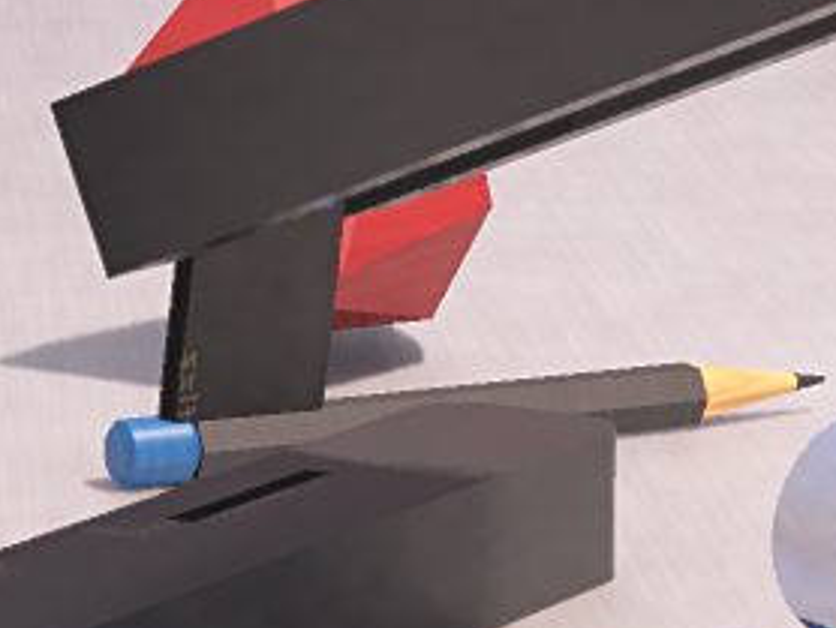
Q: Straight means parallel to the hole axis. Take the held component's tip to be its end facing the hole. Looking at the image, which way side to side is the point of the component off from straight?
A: Left

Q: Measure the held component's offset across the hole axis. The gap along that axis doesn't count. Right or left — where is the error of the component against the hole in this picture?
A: Left

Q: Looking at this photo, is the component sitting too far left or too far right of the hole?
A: It's sitting too far left.

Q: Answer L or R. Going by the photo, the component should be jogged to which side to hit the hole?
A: R

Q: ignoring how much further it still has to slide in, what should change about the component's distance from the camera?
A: make it farther

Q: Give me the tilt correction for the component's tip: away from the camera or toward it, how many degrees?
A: Away from the camera, 4°
